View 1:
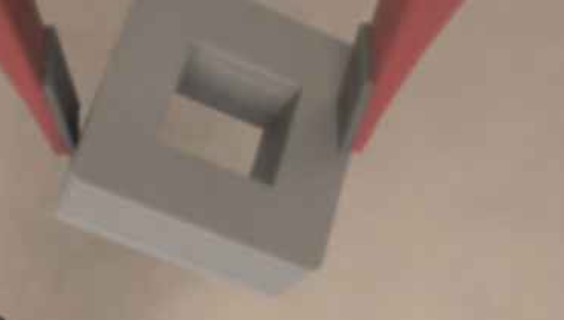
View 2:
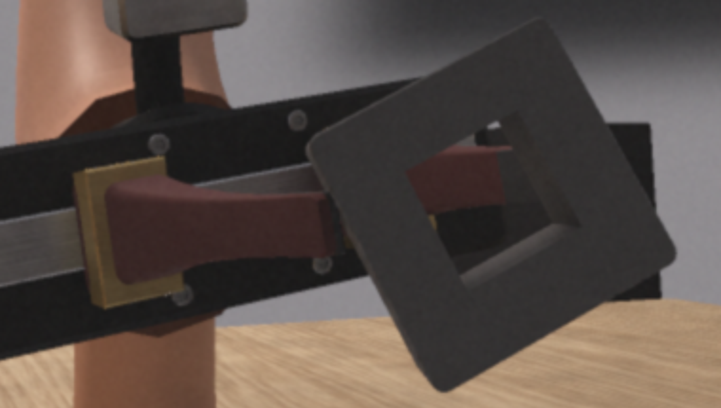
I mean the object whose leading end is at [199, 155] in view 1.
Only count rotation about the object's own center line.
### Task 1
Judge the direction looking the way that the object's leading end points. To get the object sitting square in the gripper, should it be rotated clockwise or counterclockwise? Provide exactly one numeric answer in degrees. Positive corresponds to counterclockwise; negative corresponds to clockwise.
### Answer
17
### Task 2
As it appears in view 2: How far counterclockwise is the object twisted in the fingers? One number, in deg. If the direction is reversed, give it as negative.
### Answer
17
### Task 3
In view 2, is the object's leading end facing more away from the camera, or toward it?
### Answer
Toward
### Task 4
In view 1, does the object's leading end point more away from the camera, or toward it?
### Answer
Away
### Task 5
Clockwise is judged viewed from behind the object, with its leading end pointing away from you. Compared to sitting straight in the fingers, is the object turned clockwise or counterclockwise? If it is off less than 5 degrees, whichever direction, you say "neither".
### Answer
Clockwise
